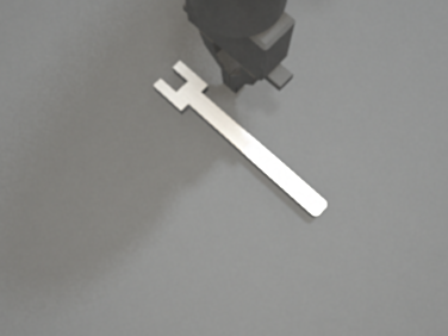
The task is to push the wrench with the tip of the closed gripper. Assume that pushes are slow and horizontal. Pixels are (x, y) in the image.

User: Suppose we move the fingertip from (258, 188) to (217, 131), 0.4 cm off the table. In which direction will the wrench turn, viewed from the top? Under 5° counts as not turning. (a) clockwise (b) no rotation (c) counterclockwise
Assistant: b
